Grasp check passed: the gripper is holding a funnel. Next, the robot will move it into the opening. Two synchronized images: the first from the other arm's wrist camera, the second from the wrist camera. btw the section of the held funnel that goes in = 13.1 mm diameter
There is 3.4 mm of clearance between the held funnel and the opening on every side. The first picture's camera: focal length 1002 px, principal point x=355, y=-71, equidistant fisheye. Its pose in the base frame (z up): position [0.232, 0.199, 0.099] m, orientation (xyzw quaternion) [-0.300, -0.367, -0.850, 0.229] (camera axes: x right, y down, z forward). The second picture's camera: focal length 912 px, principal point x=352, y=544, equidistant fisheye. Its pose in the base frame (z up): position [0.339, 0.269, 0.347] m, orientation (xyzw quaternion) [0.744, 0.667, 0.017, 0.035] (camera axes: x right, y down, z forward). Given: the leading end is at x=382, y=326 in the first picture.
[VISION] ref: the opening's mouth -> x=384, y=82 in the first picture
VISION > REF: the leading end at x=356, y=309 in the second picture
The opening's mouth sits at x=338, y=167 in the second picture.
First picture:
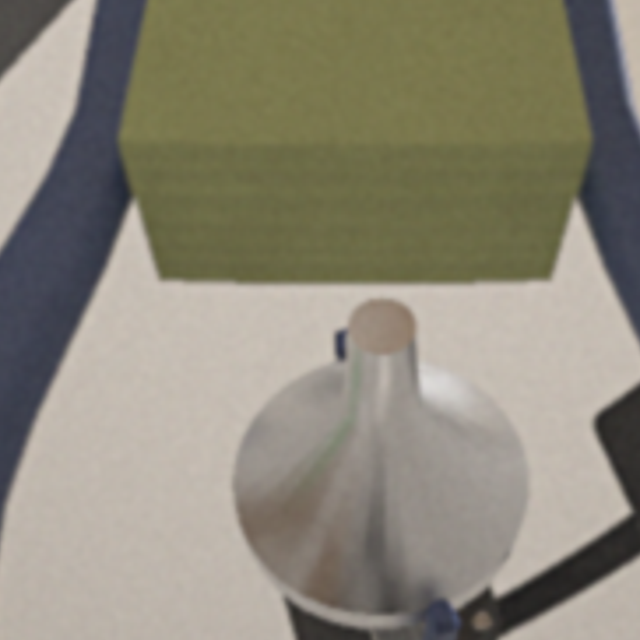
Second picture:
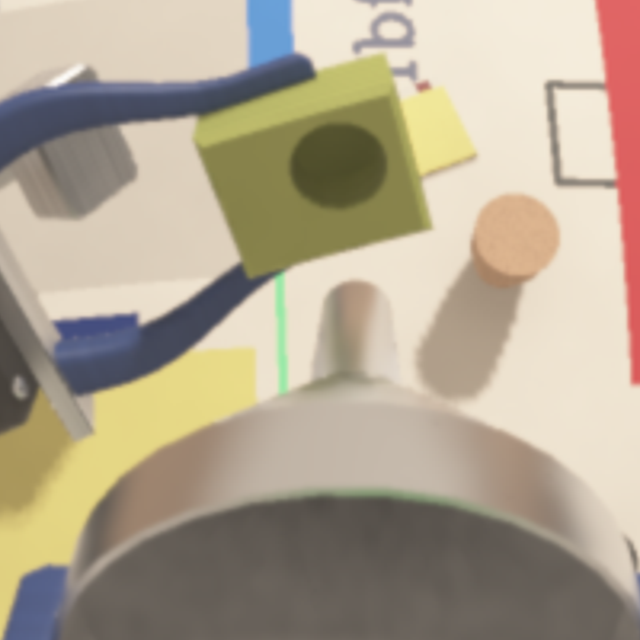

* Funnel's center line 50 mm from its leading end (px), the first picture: x=381, y=459
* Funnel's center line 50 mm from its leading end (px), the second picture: x=352, y=556
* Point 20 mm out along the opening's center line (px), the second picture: x=343, y=210
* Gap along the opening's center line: 56.2 mm
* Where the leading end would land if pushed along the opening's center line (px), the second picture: x=338, y=162
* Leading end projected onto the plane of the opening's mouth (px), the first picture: x=392, y=80
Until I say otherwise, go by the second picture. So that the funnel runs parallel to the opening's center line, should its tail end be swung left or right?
Right
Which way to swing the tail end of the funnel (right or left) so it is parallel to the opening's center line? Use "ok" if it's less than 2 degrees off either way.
Right
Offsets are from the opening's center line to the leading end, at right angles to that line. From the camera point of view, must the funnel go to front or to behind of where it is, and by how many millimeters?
To behind, 1.0 mm
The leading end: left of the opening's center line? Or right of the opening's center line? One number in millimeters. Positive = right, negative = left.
0.1
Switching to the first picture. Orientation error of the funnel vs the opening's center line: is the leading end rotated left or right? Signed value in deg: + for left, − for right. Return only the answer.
1
